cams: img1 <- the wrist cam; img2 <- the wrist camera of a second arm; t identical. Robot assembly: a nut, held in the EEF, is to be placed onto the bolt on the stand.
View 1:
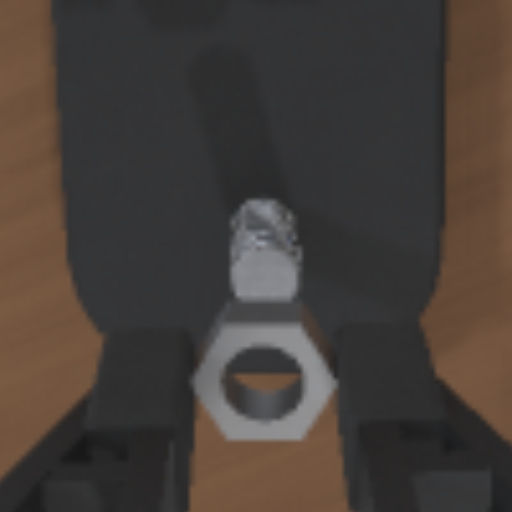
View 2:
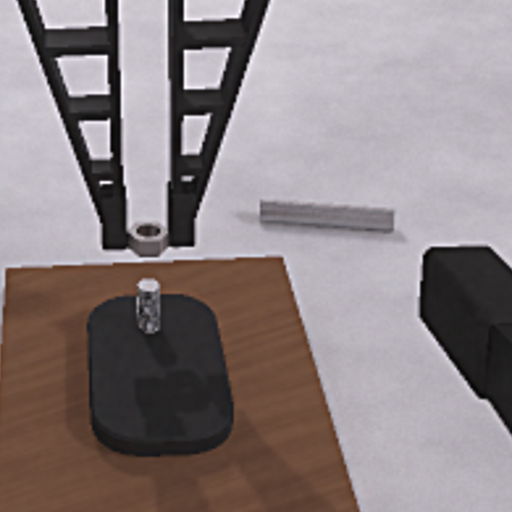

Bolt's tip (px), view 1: [265, 279]
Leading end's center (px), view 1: [266, 354]
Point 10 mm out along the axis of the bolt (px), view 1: [266, 325]
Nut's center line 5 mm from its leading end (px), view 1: [263, 383]
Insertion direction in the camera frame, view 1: [0.01, -0.32, 0.95]
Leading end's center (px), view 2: [147, 247]
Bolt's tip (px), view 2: [148, 285]
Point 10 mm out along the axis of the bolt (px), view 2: [147, 253]
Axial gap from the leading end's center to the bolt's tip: 10.5 mm
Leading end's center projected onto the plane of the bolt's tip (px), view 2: [148, 280]
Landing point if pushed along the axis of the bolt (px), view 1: [264, 304]
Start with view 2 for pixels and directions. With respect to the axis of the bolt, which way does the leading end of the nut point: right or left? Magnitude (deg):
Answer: Left, 3°
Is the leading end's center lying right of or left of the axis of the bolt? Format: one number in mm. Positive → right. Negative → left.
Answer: 0.0
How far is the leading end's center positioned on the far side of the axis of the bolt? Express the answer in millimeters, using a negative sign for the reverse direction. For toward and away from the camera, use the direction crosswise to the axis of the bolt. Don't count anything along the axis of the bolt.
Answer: 2.3
